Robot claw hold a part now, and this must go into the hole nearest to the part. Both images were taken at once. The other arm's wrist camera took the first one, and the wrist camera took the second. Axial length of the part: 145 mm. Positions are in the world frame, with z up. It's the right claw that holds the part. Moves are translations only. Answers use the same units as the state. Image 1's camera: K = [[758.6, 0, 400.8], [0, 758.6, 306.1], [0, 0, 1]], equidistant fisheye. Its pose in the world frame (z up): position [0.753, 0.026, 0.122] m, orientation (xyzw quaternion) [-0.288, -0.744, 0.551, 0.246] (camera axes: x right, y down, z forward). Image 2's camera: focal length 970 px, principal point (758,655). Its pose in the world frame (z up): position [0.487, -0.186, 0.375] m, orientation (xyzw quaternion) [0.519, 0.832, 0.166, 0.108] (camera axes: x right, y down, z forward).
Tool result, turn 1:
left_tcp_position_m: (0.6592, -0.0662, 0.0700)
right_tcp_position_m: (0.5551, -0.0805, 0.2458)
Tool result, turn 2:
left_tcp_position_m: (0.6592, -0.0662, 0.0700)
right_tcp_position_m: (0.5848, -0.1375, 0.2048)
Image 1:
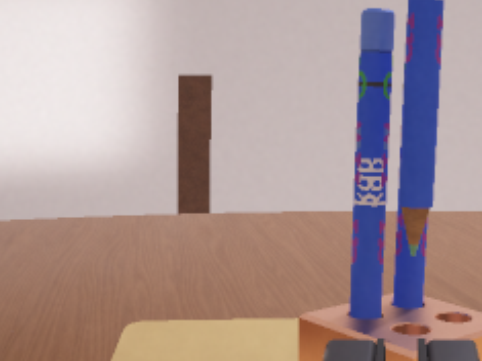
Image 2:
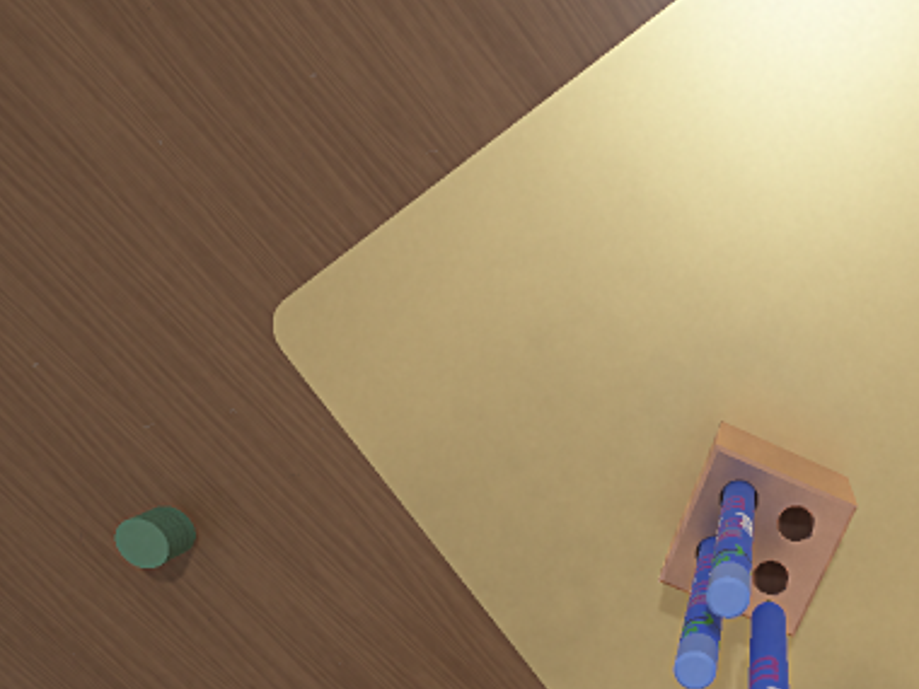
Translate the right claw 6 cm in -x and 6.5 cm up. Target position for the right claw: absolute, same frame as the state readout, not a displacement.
(0.5248, -0.1375, 0.2698)
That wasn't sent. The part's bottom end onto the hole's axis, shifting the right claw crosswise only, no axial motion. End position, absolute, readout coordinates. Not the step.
(0.5845, -0.1367, 0.2048)
